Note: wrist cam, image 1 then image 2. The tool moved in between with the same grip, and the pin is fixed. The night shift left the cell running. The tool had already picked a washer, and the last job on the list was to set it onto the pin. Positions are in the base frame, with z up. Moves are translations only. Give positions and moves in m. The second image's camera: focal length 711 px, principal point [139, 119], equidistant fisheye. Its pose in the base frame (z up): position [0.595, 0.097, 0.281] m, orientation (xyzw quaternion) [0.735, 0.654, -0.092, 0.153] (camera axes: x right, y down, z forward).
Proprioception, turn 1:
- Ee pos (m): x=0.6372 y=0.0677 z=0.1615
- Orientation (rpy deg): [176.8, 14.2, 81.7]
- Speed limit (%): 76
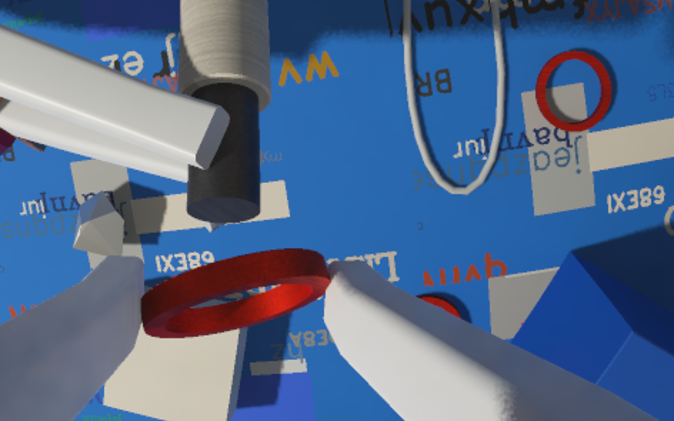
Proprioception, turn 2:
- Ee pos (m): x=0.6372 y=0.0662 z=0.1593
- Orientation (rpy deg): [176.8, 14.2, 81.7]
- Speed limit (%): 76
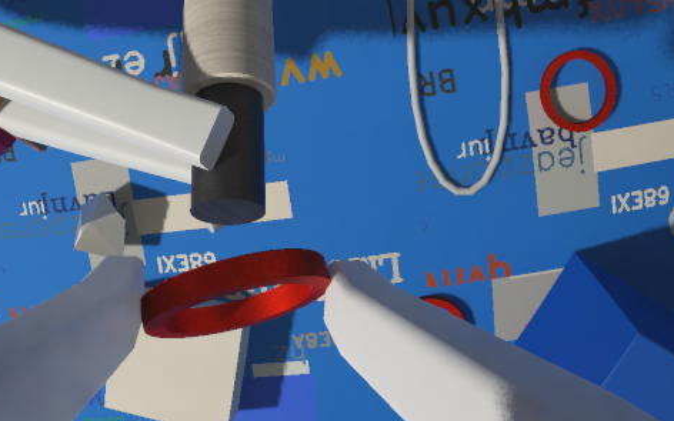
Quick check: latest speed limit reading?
76%
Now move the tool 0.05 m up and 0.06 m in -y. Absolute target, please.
x=0.6372 y=0.0062 z=0.2093
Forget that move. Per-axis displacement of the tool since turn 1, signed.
x=0.0000 y=-0.0015 z=-0.0022
